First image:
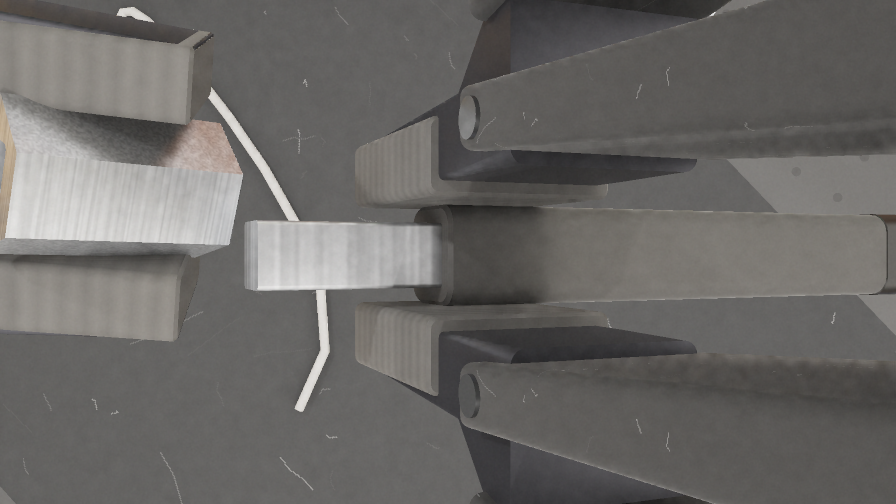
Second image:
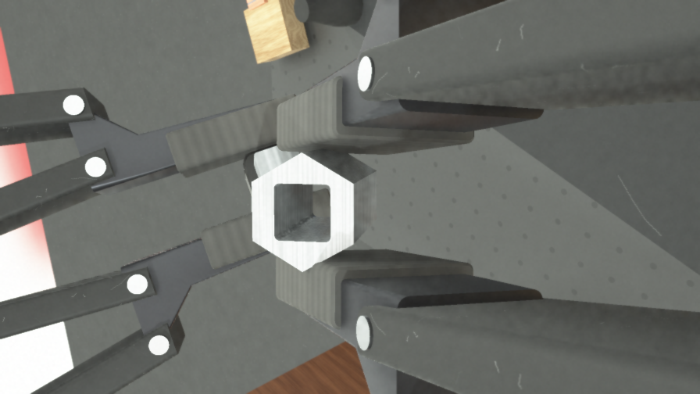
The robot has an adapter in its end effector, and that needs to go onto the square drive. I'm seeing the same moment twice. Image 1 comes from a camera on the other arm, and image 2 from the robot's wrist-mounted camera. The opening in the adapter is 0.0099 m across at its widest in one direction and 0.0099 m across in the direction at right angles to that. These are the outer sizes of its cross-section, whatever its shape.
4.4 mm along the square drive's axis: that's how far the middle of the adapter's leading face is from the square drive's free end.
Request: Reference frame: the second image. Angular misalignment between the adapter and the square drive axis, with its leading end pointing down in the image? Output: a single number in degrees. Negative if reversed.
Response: -8
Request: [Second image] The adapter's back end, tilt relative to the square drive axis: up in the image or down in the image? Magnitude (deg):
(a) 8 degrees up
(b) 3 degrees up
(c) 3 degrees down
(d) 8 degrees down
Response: d
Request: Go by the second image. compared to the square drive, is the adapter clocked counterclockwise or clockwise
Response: clockwise
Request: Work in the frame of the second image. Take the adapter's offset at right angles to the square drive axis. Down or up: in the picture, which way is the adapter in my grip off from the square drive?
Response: down
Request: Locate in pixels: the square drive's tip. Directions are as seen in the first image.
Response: (250, 255)
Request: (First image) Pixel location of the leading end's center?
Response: (209, 191)
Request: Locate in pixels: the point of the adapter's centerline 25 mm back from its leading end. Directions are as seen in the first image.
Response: (26, 177)
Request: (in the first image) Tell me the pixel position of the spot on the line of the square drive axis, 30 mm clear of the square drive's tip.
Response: (6, 255)
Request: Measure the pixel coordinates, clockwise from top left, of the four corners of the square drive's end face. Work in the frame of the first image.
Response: (244, 222), (257, 219), (257, 291), (244, 288)
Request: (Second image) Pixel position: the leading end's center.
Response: (335, 193)
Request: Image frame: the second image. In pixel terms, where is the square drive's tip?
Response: (281, 167)
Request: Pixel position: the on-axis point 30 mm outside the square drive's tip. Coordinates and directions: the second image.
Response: (288, 156)
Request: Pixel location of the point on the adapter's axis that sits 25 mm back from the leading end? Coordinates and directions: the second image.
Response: (307, 209)
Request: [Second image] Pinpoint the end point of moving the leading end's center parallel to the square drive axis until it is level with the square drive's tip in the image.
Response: (333, 194)
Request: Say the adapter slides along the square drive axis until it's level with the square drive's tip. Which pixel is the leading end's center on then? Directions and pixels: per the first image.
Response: (239, 192)
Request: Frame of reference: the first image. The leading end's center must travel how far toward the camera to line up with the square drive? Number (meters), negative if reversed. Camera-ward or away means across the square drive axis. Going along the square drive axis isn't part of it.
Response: 0.0091
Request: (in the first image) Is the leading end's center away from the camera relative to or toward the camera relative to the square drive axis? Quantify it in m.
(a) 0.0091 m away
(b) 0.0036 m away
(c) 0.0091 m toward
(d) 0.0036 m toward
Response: a
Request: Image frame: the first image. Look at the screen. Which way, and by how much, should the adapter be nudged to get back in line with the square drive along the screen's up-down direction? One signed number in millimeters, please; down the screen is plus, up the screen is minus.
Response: +8.9 mm
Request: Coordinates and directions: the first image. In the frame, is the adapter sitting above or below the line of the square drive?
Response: Above
